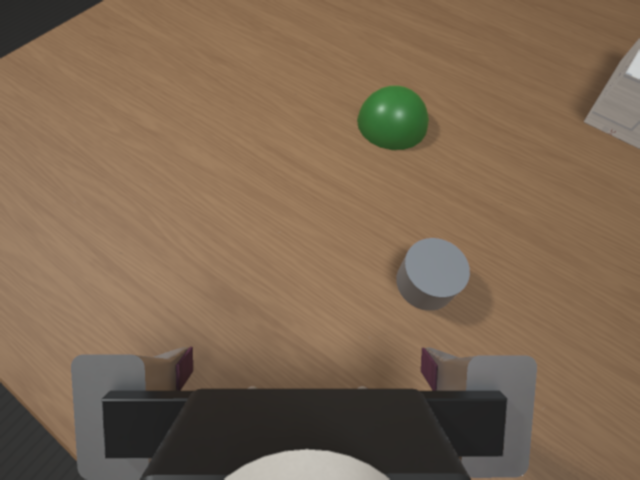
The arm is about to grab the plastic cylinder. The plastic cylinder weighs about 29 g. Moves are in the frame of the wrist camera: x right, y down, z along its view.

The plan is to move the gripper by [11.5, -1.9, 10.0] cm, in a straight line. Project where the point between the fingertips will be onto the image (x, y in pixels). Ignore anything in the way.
[474, 288]

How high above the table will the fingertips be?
-1.2 cm

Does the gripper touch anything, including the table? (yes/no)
yes

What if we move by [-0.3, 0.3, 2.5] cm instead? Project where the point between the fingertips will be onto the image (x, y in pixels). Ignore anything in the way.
[303, 349]

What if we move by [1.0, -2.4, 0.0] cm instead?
[331, 305]

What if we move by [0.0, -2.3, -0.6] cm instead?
[307, 310]

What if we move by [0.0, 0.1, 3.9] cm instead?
[310, 338]
